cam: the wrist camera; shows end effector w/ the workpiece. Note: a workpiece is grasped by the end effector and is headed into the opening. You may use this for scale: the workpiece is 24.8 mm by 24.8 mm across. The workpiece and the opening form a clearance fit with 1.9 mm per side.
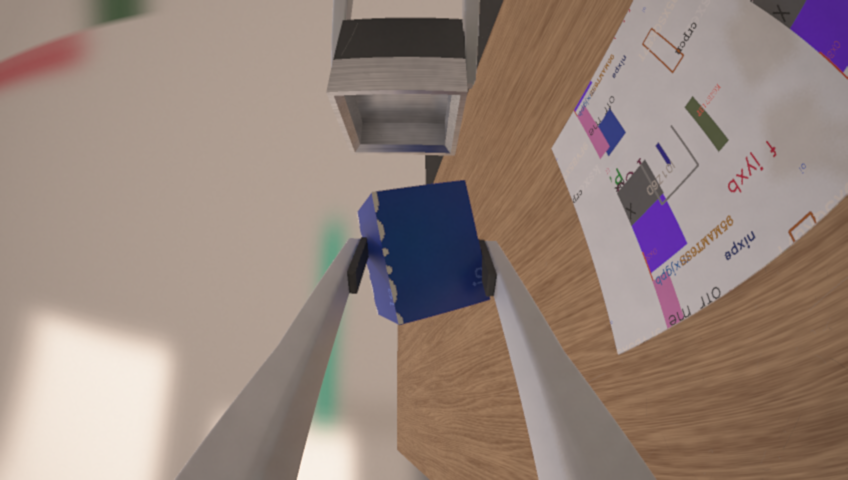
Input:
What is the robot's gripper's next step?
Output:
Tilt the workpiece's rear end 14° left and 10° toward the camera, pivoting on its leading end. Roll it 18° counterclockwise, as seen from its rear end. Shift the workpiece 3 mm left and 2 mm toward the camera. Then push it straight in.
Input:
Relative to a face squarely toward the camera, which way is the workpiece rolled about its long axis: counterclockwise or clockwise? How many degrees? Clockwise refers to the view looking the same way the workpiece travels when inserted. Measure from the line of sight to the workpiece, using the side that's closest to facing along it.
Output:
clockwise, 19°
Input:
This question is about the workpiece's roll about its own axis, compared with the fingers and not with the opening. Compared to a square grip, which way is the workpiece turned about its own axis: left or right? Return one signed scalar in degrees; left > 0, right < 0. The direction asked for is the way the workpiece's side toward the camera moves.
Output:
-19
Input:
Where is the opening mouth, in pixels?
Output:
[399, 127]
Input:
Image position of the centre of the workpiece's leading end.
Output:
[406, 196]
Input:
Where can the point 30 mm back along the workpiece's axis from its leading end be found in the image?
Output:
[428, 302]
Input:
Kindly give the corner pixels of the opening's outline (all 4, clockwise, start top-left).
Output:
[342, 99], [451, 99], [445, 150], [359, 149]
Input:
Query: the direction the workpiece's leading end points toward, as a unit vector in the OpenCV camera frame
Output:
[-0.20, -0.98, 0.04]
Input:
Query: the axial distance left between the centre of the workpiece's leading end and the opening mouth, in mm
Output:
21 mm
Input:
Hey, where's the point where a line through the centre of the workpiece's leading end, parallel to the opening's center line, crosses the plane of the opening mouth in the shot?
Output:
[409, 130]
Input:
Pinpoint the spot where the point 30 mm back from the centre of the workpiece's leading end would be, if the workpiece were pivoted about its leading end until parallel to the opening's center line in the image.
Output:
[403, 305]
